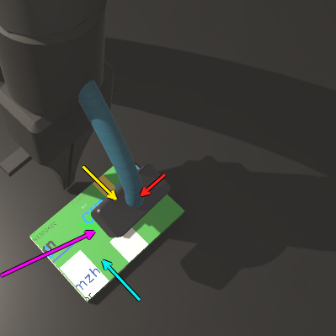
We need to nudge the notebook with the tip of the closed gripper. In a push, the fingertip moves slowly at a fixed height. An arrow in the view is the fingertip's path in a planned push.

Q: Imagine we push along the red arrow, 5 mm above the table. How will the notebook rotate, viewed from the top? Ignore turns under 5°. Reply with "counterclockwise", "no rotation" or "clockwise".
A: no rotation
